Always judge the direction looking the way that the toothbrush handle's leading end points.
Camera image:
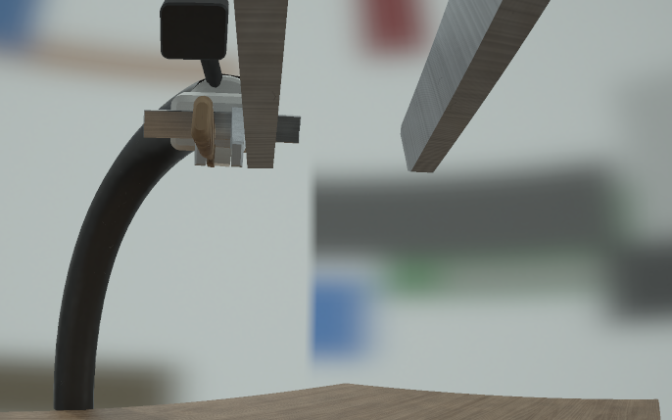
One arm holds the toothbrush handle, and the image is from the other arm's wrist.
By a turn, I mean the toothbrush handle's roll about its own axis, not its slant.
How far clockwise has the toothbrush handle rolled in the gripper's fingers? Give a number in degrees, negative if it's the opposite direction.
-3
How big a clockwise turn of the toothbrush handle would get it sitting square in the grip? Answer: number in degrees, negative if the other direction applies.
3
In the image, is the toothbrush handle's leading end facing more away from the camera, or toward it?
Toward
